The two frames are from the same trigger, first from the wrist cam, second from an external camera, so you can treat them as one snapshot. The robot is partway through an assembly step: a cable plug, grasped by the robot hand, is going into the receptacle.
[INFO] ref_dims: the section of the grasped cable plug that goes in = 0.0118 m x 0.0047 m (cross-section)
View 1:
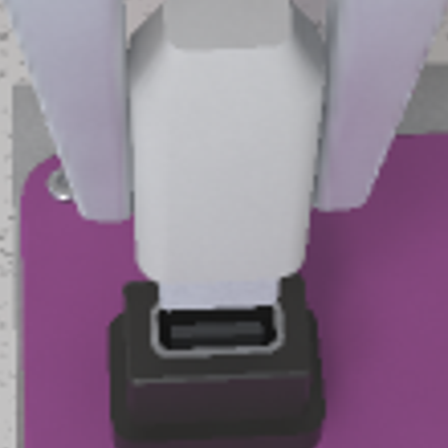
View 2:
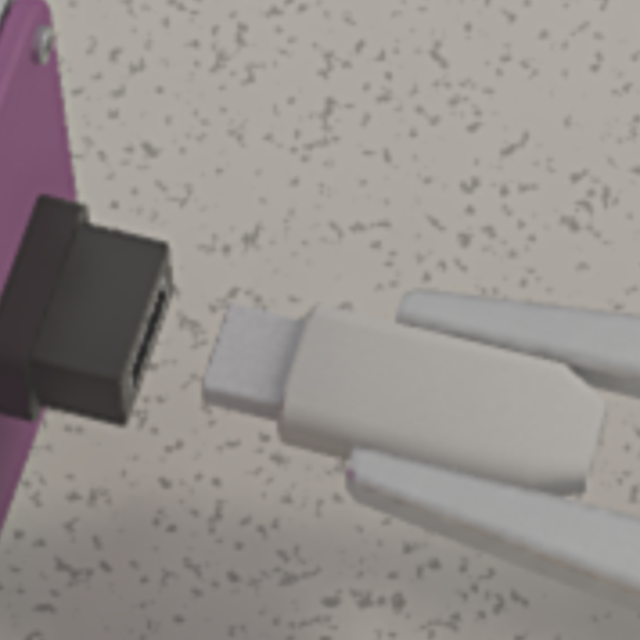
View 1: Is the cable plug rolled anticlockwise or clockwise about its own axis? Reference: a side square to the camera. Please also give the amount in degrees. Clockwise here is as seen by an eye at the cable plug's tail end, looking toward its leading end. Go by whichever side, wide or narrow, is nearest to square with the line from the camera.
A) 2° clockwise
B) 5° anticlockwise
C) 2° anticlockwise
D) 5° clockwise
B

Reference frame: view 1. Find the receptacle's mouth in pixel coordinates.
(216,326)

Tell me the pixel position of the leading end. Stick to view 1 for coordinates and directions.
(218,288)

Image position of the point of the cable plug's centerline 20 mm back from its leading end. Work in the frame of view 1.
(221,183)

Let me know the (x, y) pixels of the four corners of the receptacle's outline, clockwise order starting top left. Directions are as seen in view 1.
(156,307), (273,301), (277,345), (159,351)

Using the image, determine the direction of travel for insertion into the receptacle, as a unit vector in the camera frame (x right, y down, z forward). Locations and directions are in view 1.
[0.03, 0.46, 0.89]

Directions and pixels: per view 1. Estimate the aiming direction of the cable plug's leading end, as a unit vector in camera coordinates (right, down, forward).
[0.03, 0.46, 0.89]

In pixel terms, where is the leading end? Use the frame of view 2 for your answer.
(215,352)

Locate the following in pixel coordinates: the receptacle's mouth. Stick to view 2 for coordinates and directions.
(148,335)

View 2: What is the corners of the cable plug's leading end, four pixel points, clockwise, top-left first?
(229,299), (231,318), (201,406), (199,387)

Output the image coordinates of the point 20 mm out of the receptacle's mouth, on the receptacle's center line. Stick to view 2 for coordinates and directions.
(315,377)

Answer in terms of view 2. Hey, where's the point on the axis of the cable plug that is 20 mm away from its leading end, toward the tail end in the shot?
(383,394)

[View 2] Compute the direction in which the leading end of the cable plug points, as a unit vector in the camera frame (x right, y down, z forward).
[-0.96, -0.23, 0.16]

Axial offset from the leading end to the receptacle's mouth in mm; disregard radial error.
8.1 mm

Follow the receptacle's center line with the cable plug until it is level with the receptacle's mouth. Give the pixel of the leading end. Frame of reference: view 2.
(148,335)

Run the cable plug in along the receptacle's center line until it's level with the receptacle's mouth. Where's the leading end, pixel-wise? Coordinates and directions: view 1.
(216,325)
